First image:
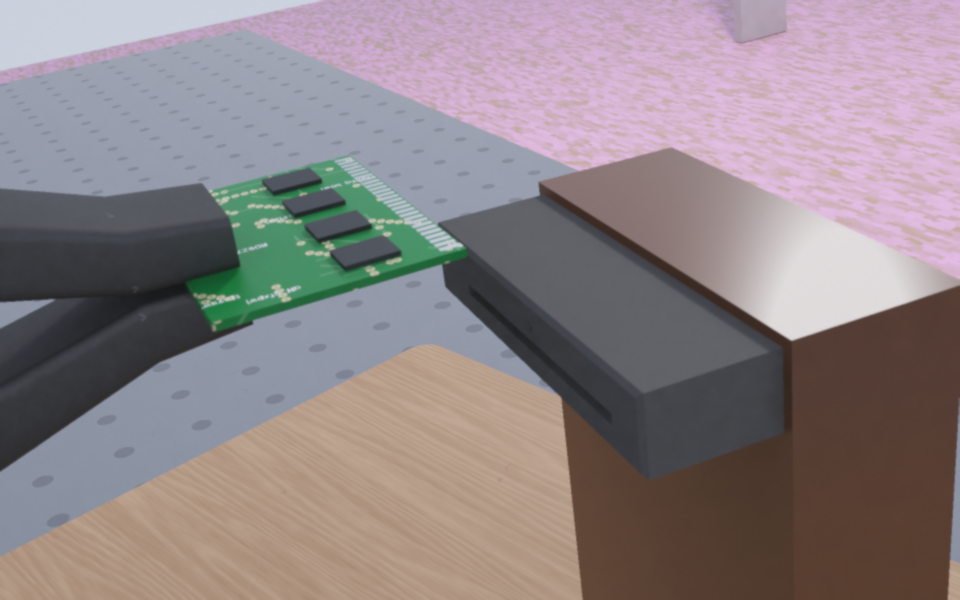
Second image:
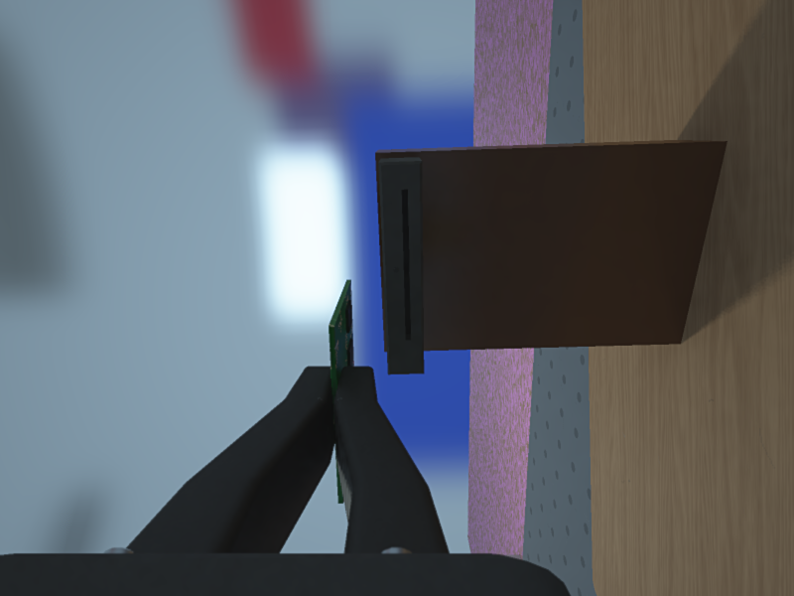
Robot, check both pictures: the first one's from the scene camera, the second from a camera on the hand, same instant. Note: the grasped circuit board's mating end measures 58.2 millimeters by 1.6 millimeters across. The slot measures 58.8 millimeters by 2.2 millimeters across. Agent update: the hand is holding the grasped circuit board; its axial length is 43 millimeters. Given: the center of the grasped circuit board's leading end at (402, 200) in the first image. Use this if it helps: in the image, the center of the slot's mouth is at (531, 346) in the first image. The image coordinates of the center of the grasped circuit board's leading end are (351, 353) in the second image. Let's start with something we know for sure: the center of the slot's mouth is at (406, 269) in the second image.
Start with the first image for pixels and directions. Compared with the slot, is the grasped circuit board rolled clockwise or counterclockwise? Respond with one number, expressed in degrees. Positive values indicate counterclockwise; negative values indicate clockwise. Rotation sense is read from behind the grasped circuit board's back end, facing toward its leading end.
-2
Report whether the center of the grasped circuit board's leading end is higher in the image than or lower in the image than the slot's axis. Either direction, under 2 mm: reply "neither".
Higher
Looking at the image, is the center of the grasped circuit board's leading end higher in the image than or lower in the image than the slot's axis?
Higher
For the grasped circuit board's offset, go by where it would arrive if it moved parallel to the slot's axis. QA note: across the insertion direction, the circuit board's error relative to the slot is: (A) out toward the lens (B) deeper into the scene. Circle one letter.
B
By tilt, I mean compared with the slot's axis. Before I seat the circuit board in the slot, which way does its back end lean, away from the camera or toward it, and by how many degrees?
Toward the camera, by 2 degrees.
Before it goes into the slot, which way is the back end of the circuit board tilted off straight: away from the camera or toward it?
The back end is tilted 2° toward the camera.
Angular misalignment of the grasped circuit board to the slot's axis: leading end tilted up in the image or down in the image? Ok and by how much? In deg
Up, 1°
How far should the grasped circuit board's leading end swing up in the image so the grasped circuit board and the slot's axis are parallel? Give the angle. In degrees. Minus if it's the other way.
-1
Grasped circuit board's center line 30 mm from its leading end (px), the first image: (247, 242)
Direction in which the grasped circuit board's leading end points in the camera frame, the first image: [0.90, -0.28, 0.33]
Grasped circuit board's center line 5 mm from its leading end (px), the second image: (350, 359)
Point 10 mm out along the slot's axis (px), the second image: (407, 278)
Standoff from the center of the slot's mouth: 10.7 mm
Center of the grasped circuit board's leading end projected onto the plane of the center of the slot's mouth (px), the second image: (354, 340)
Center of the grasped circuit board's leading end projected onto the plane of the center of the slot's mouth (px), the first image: (455, 186)
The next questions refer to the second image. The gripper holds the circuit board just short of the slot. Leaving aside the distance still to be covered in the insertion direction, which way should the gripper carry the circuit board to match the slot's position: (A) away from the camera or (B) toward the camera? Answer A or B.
B
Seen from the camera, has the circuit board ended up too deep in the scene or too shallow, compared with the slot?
Too deep
